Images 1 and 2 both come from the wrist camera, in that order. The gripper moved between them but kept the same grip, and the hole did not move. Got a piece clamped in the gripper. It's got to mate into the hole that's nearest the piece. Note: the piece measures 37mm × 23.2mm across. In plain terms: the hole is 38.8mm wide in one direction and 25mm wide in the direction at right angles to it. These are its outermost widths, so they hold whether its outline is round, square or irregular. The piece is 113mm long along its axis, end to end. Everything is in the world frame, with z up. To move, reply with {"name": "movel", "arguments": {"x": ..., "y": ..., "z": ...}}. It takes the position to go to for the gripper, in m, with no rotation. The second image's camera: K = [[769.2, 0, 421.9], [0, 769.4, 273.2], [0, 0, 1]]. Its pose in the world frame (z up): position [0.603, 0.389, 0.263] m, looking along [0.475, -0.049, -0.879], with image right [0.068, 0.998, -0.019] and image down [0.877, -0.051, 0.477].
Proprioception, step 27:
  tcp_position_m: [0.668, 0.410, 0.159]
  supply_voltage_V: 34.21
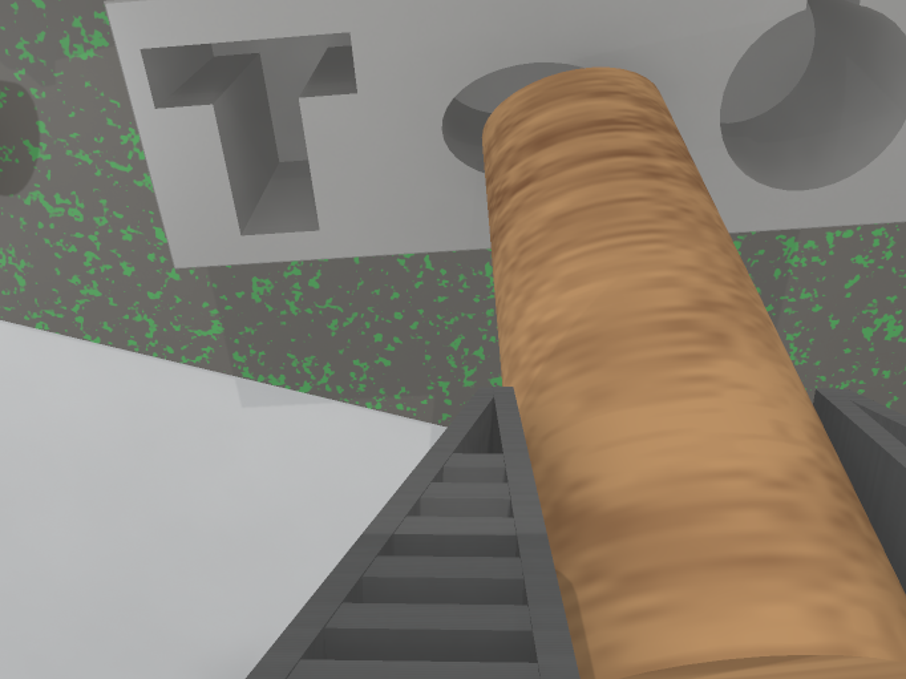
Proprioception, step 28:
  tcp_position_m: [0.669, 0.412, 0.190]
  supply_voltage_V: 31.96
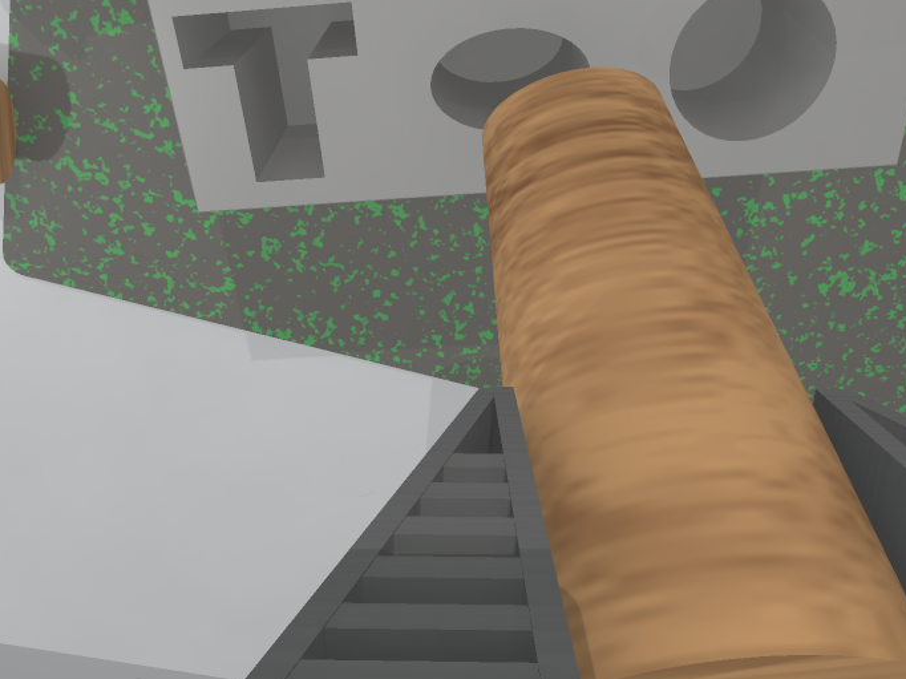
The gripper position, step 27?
[0.668, 0.410, 0.159]
